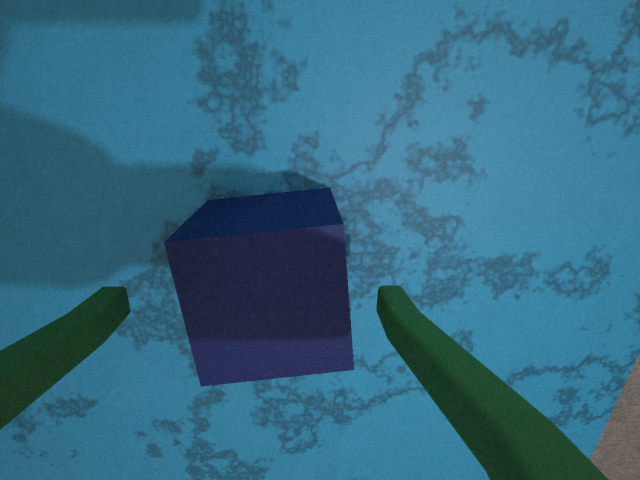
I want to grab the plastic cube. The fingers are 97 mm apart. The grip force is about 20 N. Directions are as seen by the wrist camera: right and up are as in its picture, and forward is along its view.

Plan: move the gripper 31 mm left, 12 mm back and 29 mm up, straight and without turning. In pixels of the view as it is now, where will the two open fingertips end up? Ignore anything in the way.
(21, 223) and (297, 225)

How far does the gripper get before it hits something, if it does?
About 19 mm

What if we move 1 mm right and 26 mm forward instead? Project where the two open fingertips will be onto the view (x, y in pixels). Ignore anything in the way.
(161, 291) and (371, 290)

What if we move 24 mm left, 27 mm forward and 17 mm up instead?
(107, 253) and (317, 254)

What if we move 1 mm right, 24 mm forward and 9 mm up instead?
(158, 271) and (370, 271)

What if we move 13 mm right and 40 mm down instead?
(160, 405) and (408, 400)

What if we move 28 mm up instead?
(128, 228) and (377, 229)

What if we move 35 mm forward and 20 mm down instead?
(167, 329) and (365, 328)
